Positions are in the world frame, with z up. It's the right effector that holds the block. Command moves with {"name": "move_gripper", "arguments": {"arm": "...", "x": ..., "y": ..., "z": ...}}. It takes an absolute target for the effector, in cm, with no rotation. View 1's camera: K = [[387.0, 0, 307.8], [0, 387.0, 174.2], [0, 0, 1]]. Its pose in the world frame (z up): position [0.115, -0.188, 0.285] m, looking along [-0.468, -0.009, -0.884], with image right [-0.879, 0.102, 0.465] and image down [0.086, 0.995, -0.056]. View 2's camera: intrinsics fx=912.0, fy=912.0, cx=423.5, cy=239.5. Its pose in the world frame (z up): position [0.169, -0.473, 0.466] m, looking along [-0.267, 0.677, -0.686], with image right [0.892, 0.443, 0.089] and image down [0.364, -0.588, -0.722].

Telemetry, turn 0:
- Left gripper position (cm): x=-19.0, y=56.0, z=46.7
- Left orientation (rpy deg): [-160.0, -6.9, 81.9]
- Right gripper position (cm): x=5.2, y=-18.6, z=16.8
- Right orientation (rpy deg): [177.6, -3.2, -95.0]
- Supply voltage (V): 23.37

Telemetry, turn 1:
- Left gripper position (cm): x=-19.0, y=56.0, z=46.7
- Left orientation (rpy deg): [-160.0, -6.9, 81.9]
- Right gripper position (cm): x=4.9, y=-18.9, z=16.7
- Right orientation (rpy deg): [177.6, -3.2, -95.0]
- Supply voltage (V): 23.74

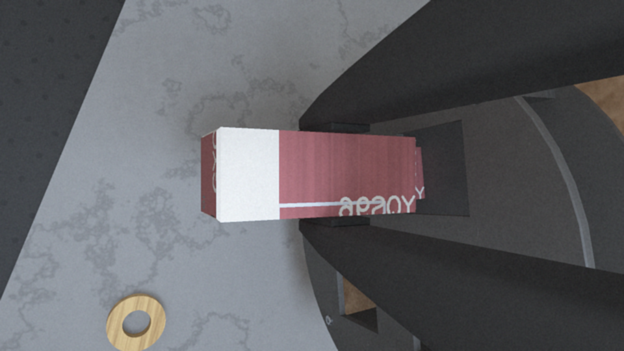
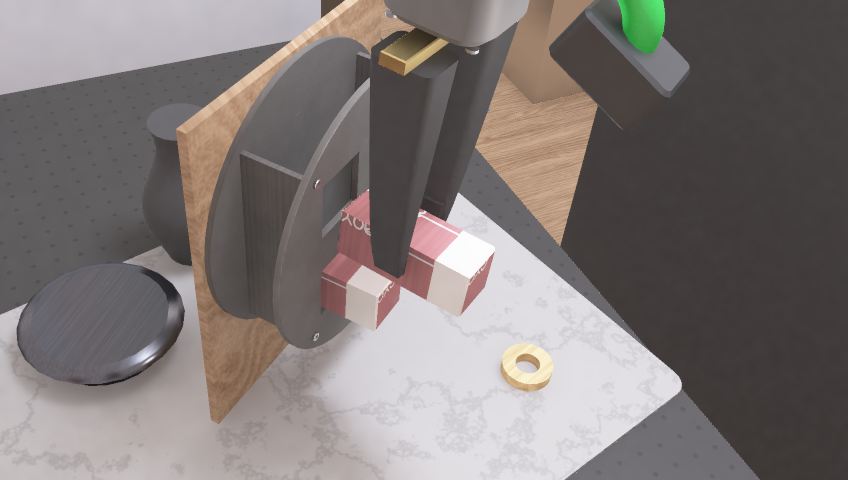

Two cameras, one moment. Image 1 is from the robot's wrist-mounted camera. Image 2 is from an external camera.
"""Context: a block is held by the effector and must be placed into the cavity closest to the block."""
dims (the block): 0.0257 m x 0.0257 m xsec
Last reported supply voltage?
23.74 V
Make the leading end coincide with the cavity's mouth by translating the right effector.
{"name": "move_gripper", "arguments": {"arm": "right", "x": 4.1, "y": -18.9, "z": 17.7}}
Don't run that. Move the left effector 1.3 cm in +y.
{"name": "move_gripper", "arguments": {"arm": "left", "x": -19.0, "y": 57.3, "z": 46.7}}
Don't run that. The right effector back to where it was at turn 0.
{"name": "move_gripper", "arguments": {"arm": "right", "x": 5.2, "y": -18.6, "z": 16.8}}
